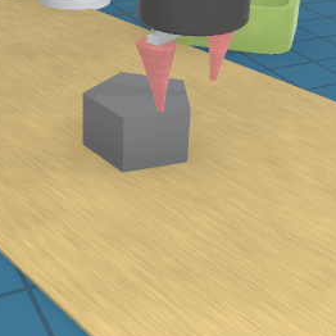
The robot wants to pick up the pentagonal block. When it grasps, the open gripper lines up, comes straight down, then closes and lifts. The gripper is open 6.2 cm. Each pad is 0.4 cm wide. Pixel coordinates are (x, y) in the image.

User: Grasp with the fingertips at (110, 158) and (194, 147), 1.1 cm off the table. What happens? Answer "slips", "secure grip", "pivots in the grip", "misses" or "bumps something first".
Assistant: secure grip
